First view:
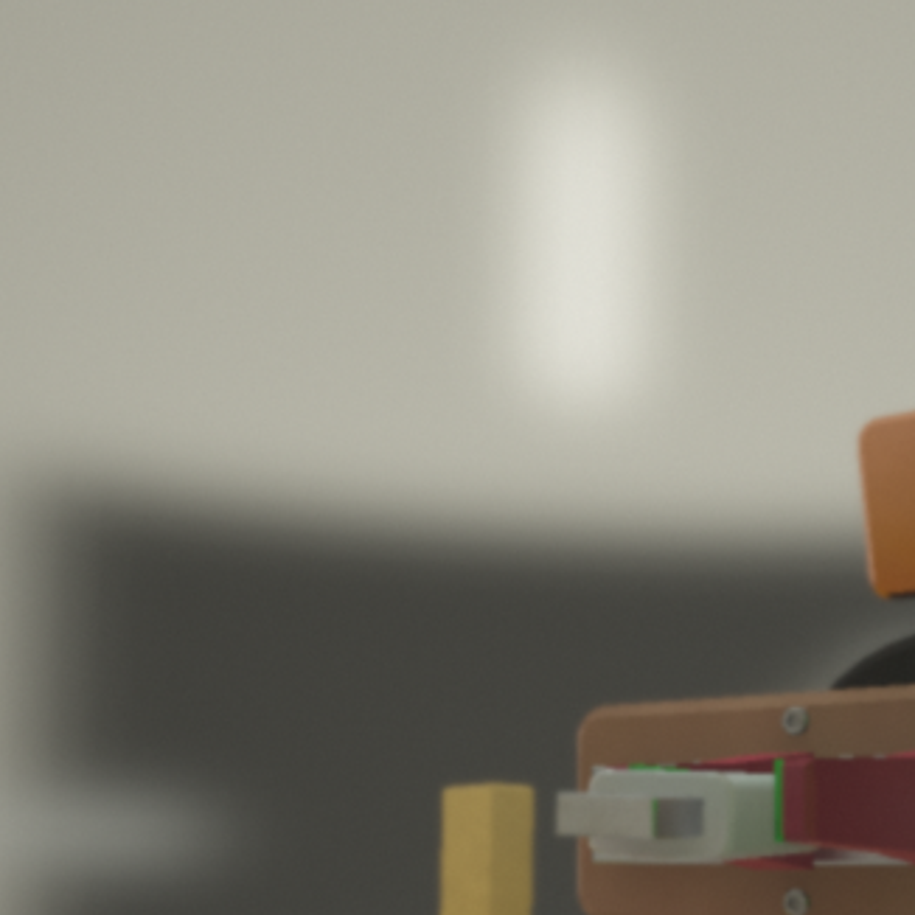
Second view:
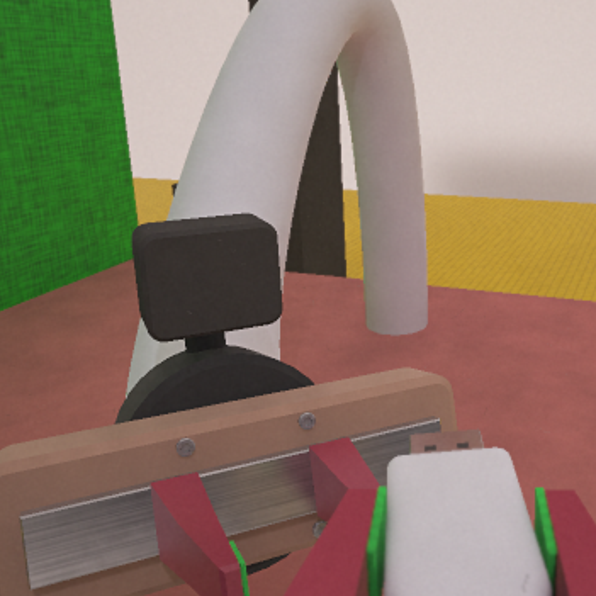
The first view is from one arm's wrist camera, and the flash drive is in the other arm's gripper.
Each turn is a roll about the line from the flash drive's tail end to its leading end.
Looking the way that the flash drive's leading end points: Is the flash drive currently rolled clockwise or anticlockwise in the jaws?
anticlockwise
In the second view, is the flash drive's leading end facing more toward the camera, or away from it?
away
